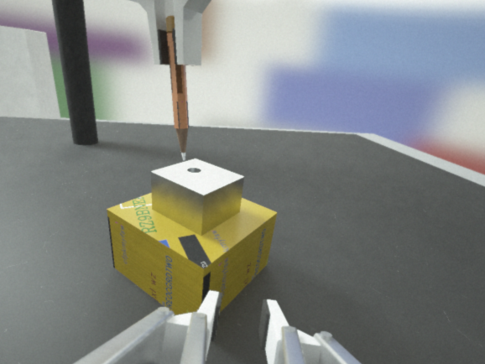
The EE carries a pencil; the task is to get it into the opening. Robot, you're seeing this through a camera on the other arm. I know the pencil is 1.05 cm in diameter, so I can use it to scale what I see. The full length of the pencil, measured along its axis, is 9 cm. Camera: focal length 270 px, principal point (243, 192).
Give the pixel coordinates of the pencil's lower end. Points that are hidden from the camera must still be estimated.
(183, 160)

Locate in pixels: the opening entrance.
(194, 170)

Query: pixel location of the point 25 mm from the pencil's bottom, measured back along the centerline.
(181, 125)

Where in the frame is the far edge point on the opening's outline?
(194, 167)

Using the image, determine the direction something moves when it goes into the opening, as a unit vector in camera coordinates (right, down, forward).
[-0.12, 0.90, 0.43]

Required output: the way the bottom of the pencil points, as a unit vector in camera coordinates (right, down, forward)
[-0.02, 0.92, 0.39]

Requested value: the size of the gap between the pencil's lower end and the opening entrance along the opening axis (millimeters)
10.7

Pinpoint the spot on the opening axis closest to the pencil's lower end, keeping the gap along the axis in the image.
(194, 157)

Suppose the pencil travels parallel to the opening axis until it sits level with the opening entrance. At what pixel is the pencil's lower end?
(183, 173)

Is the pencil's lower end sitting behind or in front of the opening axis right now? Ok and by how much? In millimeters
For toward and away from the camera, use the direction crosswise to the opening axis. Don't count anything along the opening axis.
8.3 mm in front

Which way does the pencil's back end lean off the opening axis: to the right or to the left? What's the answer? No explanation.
Left

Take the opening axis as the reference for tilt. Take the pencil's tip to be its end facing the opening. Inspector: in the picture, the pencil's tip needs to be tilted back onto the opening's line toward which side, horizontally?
Left

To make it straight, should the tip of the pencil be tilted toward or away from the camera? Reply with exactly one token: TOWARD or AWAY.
AWAY

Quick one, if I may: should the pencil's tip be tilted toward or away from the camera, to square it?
Away

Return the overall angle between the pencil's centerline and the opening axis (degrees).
6

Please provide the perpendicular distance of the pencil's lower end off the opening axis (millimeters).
11.4
